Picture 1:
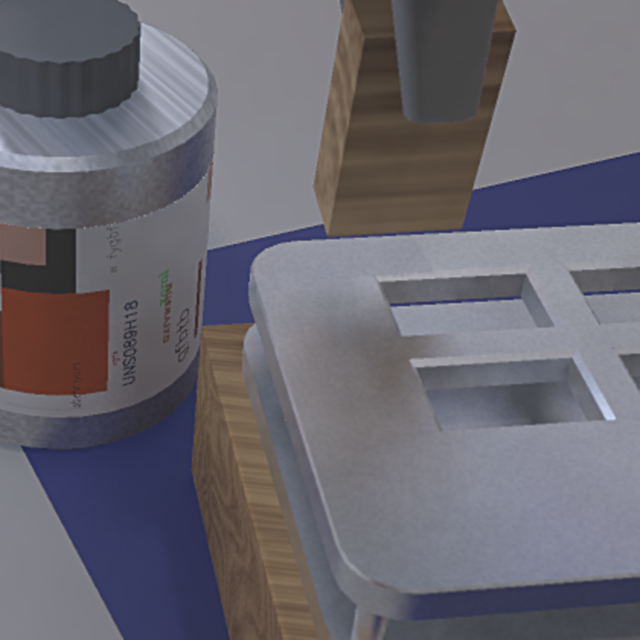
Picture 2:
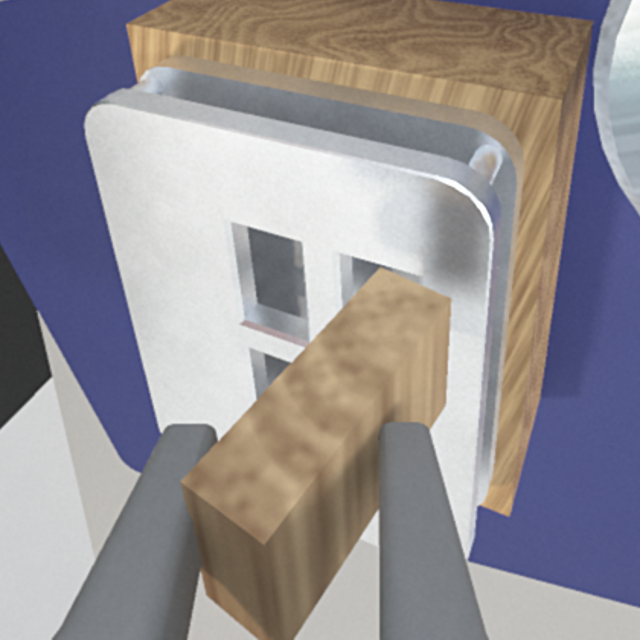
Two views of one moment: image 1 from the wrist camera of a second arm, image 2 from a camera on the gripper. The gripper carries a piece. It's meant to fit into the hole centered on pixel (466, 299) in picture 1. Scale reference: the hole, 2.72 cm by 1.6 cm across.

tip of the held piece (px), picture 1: [386, 207]
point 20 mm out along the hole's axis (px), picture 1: [486, 204]
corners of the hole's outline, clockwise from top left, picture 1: [380, 277], [526, 268], [556, 323], [403, 332]
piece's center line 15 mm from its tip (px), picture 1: [400, 142]
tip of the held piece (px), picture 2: [413, 337]
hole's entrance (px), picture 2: [377, 321]
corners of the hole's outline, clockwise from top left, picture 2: [336, 255], [417, 279], [415, 382], [342, 357]
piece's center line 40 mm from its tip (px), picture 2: [245, 555]
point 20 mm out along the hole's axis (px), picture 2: [331, 404]
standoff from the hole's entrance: 12.3 mm
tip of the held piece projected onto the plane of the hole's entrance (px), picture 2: [438, 287]
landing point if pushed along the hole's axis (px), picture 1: [377, 264]
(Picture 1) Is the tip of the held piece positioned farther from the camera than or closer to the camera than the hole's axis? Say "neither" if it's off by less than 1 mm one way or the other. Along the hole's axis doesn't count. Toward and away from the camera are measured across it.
farther
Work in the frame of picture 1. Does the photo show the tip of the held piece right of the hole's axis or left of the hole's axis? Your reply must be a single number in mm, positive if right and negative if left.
-16.5
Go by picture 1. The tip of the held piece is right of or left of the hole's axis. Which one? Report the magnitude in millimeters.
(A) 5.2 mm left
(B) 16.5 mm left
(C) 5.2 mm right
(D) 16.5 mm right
B
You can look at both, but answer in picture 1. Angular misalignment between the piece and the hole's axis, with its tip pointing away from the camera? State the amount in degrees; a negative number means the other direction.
9
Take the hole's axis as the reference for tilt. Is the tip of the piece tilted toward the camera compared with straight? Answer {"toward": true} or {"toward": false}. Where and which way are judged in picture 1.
{"toward": false}
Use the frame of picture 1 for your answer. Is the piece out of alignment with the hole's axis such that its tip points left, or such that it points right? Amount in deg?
left, 3 degrees
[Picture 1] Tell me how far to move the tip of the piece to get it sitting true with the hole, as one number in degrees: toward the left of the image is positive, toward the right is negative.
-3°
